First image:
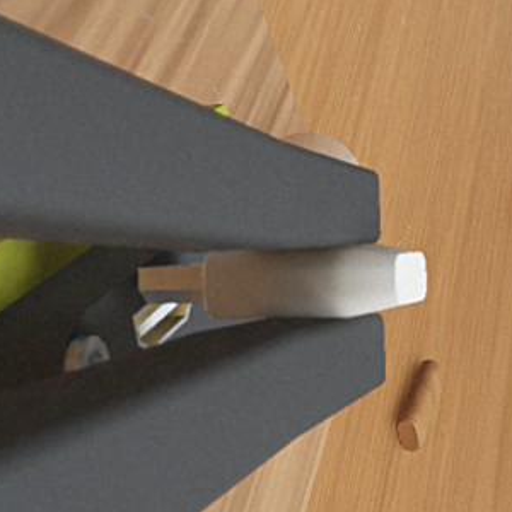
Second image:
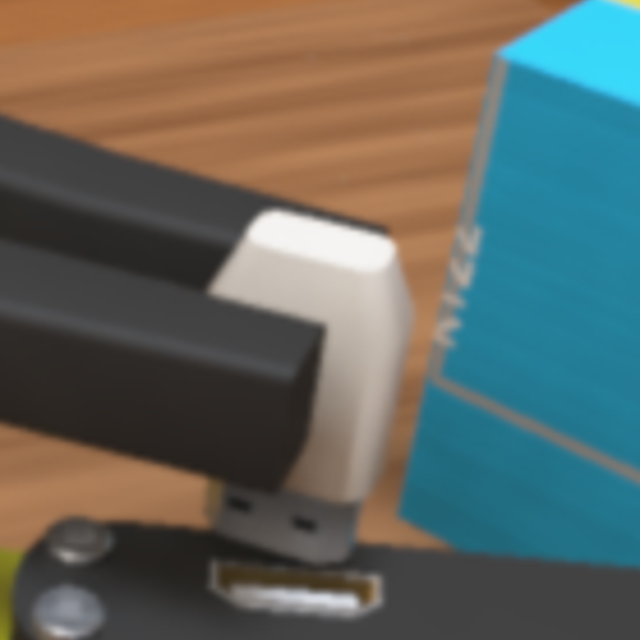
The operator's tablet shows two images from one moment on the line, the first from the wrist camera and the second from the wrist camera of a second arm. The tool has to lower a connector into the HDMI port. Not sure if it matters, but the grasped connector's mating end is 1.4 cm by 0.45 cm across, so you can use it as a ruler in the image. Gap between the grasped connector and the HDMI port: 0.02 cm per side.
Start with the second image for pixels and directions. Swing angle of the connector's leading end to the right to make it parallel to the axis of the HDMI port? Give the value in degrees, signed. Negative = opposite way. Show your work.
Leading end at x=274, y=536
30 mm back along its center line: x=317, y=263
If it were straight, that would be at x=317, y=263
The difference has a component of 0.0 px to the left
At about 12.27 px/mm, that's 0.0 / 12.27 = 0.0 mm
Its back end leans asin(0.0 / 30) = 0° that way
So: 0
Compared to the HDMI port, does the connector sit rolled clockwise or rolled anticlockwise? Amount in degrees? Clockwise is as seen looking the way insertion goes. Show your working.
Across its leading end, its midline runs from x=204, y=514 to x=347, y=559
Matched to the HDMI port, that would run from x=199, y=529 to x=350, y=543
So it's rolled about 19° clockwise
So: clockwise, 19°
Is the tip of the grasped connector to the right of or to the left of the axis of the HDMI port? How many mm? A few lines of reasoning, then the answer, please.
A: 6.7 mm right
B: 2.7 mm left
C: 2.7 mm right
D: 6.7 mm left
Leading end at x=274, y=536, HDMI port at x=295, y=589
Gap along the axis ≈ 2.1 mm
Pushed straight in, it lands at x=271, y=552
Its miss has a component of 29.1 px to the left
Scale that way ≈ 10.96 px/mm
Offset = 29.1 / 10.96 = 2.7 mm
So: B
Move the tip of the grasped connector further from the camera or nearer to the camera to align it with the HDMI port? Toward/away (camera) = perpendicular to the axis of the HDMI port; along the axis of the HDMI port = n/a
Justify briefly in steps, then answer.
The second image: leading end at x=274, y=536, HDMI port at x=295, y=589
The first image: leading end at x=165, y=284, HDMI port at x=165, y=313
Let g be the gap along the axis, d the offset away from the second image's camera, and s the offset to the right in the second image
s ≈ -2.7 mm
In the second image it looks 4.6 mm out along the axis: 0.75 g + 0.66 d + 0.01 s = 4.6
In the first image it looks -3.7 mm across the axis (down is positive): -0.96 d - 0.29 s = -3.7
Solving: g = 2.1 mm, d = 4.7 mm
So: nearer
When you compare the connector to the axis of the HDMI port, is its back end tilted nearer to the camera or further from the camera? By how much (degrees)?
0°
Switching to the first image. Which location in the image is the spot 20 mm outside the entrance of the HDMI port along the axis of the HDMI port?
x=311, y=311
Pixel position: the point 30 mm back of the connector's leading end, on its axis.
x=393, y=278
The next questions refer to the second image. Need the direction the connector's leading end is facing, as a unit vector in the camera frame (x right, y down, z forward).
[0.02, 0.77, 0.64]
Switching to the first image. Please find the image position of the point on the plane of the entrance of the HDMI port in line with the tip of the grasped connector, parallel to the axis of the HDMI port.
x=150, y=284
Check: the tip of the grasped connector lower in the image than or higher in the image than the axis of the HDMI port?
higher
